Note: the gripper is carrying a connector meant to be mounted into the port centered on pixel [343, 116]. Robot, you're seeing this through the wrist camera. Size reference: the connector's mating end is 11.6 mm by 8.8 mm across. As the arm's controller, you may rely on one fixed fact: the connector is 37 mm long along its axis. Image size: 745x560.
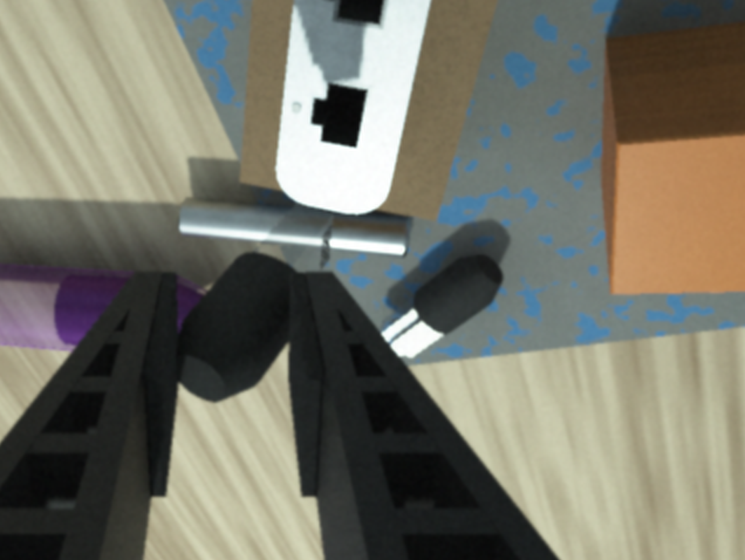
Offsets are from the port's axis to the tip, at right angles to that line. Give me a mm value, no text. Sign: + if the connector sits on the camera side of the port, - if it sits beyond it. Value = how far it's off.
-9.1
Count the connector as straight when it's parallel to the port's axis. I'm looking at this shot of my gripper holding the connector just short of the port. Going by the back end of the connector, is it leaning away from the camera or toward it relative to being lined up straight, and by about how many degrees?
Away from the camera, 6°
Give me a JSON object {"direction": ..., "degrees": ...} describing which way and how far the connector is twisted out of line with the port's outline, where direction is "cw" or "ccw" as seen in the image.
{"direction": "ccw", "degrees": 3}
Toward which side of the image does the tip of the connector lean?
Right
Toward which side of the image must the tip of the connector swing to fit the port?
Left
